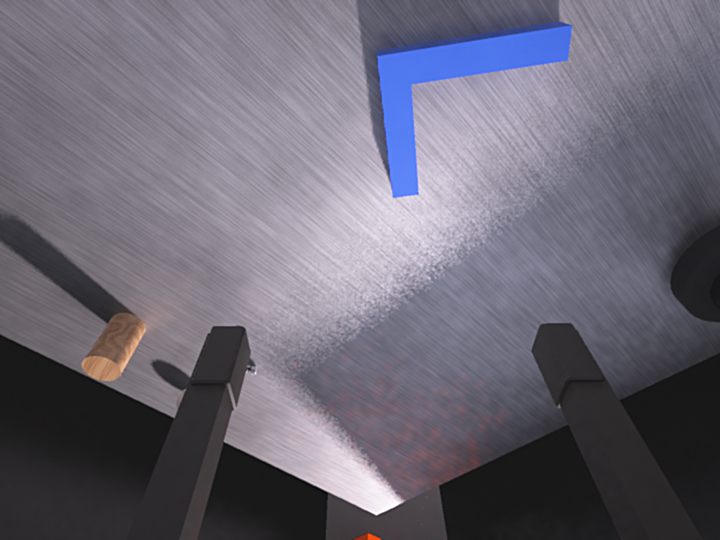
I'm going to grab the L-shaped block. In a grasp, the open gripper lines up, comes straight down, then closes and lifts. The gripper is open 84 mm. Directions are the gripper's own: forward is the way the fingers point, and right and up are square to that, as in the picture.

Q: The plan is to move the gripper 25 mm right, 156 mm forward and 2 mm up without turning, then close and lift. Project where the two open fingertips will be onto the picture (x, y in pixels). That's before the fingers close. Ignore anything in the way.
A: [344, 146] and [488, 145]

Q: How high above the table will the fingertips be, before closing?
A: 24 mm

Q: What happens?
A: A finger catches its edge, and pushes it aside.
